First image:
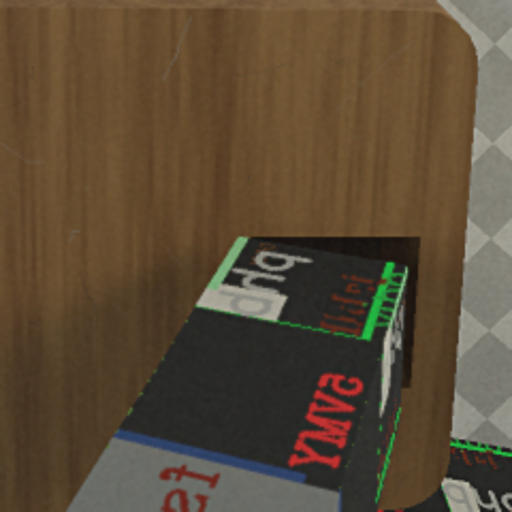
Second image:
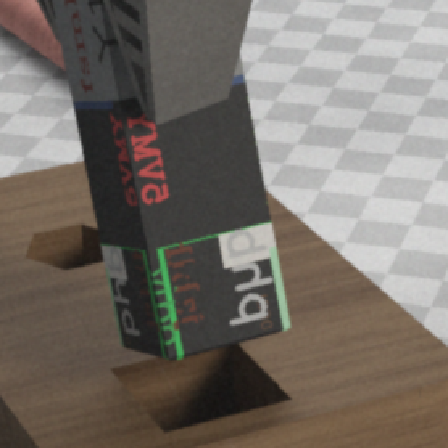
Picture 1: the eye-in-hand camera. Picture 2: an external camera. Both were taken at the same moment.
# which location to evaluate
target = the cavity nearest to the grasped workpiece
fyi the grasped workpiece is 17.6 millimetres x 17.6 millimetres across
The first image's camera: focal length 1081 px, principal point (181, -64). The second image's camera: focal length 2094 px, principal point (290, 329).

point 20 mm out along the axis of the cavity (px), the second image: (196, 251)

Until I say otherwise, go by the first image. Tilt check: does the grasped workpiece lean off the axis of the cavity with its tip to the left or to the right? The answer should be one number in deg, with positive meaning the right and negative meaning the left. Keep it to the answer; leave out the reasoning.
20

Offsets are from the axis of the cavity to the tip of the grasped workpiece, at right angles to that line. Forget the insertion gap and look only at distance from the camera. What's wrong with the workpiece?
Too close to the camera.

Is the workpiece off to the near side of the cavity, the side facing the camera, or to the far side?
near
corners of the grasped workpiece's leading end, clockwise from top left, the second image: (126, 348), (235, 320), (286, 330), (172, 361)
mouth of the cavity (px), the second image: (199, 383)
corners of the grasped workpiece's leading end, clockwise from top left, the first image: (245, 239), (402, 266), (395, 411), (243, 378)

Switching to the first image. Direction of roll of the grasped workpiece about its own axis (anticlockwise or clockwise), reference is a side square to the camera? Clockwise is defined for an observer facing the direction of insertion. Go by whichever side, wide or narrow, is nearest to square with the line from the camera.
anticlockwise
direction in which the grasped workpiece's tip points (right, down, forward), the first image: [0.34, -0.20, 0.92]
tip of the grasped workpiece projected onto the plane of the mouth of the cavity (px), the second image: (205, 373)
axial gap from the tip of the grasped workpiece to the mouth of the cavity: 5.2 mm
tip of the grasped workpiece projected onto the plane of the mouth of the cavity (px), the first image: (312, 298)
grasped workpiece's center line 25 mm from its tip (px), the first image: (254, 483)
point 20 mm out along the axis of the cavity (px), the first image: (366, 432)

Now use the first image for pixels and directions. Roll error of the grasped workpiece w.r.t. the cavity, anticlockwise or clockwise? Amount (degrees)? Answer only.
anticlockwise, 1 deg
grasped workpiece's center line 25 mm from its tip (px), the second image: (170, 157)
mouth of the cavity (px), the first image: (332, 313)

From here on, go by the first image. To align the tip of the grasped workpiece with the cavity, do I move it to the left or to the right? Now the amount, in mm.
right, 1.6 mm

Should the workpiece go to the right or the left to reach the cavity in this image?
The right
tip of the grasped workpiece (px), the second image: (205, 339)
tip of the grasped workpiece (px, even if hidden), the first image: (319, 324)
